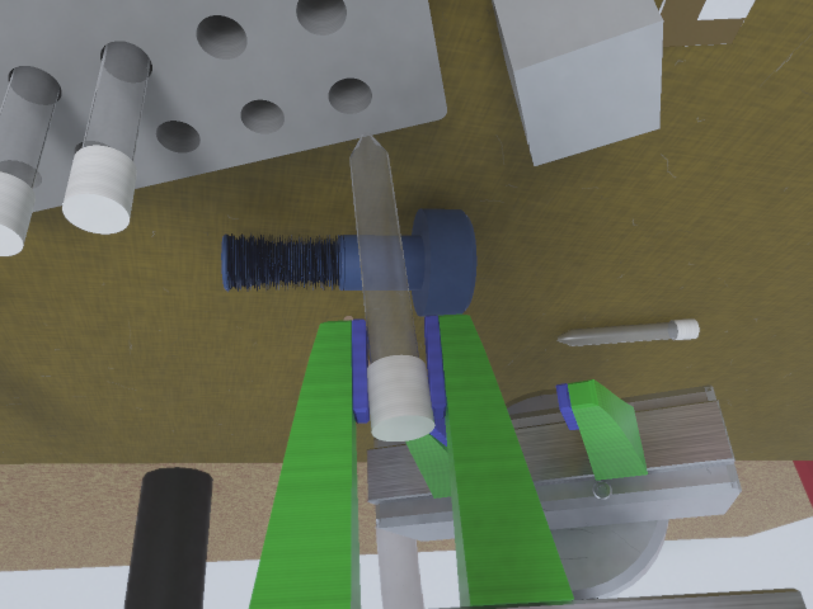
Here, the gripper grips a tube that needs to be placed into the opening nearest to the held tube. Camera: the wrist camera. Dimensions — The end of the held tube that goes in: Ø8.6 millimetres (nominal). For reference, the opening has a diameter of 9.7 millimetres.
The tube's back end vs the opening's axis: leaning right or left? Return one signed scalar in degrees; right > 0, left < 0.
1
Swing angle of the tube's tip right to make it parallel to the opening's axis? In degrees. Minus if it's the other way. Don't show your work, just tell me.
1
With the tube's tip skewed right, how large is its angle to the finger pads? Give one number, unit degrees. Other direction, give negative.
-4
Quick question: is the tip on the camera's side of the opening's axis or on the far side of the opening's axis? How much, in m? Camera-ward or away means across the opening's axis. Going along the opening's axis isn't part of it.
0.0060 m to the far side
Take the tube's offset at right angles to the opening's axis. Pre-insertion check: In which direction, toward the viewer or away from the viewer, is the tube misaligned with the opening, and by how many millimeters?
Away from the viewer, 6.0 mm
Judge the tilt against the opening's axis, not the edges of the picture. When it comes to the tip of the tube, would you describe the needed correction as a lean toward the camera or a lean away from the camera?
Toward
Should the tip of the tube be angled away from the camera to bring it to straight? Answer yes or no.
no
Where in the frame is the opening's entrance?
[350, 96]
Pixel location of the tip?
[366, 136]
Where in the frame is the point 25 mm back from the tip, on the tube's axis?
[376, 218]
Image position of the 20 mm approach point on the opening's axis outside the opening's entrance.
[355, 162]
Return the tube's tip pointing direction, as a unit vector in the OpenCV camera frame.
[-0.11, -0.83, 0.54]
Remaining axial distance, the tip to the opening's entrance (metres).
0.0061 m
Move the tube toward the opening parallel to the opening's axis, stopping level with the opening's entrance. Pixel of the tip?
[364, 117]
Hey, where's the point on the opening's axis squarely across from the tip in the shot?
[351, 115]
